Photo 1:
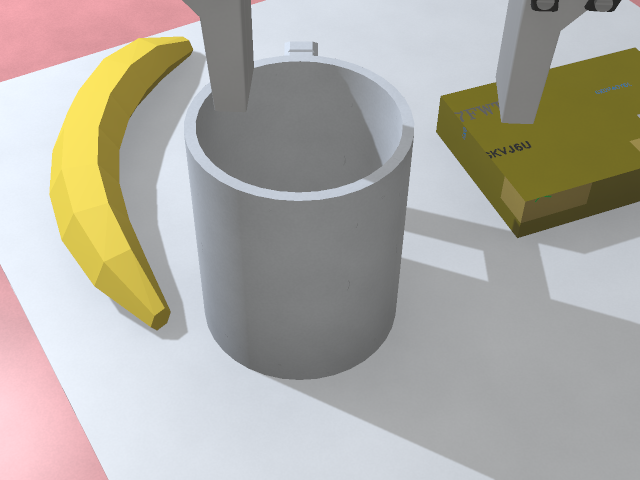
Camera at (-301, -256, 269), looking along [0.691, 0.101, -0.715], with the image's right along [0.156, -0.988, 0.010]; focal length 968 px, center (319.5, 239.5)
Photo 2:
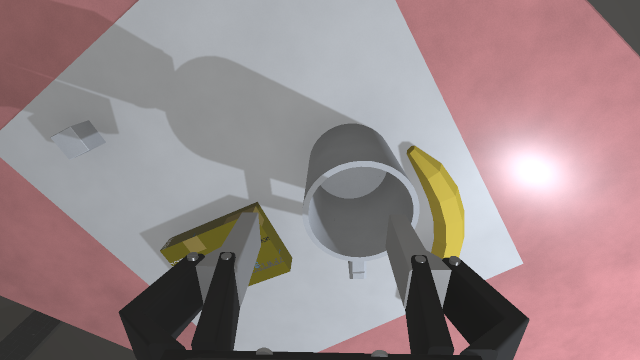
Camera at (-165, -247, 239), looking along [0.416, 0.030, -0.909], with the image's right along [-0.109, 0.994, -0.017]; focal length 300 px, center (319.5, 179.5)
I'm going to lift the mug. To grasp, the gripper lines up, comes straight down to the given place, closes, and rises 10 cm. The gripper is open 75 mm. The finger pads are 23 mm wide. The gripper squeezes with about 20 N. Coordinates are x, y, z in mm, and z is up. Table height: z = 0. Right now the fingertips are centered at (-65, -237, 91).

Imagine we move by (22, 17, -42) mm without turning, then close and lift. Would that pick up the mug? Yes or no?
Yes

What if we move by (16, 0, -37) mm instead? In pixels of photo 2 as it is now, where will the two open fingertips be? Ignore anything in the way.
(269, 218) and (373, 220)

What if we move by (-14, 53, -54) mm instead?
(346, 179) and (448, 180)
